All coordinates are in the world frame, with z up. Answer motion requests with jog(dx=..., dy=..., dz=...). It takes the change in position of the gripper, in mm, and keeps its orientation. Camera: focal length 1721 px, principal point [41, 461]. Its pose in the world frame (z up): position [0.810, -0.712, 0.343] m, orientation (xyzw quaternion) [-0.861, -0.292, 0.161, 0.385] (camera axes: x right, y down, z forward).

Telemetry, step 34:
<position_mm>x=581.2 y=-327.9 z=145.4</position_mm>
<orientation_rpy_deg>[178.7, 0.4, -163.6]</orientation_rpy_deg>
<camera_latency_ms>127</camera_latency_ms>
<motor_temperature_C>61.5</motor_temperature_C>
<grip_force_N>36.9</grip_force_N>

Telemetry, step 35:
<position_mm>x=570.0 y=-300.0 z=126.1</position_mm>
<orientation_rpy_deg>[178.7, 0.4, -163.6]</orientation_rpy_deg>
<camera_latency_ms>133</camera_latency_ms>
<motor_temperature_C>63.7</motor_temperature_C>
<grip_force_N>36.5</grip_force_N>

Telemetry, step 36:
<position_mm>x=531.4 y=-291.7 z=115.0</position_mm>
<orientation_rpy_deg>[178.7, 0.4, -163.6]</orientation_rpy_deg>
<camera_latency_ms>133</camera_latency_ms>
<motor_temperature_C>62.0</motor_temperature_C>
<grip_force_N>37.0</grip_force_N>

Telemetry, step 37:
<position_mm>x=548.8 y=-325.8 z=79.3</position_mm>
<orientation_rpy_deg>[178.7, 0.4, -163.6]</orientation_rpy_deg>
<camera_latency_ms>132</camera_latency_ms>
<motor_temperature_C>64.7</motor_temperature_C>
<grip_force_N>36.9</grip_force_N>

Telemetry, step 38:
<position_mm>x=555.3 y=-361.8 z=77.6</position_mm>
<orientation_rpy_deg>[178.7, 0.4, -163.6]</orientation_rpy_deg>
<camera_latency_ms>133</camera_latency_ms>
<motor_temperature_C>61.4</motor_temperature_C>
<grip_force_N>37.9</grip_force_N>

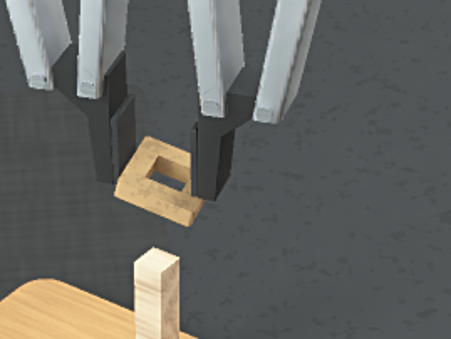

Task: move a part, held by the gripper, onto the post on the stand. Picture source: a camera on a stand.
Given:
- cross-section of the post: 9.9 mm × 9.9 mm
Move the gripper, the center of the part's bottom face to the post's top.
jog(dx=-3.4, dy=0.1, dz=-26.3)
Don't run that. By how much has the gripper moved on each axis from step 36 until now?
x=23.9 y=-70.1 z=-37.4
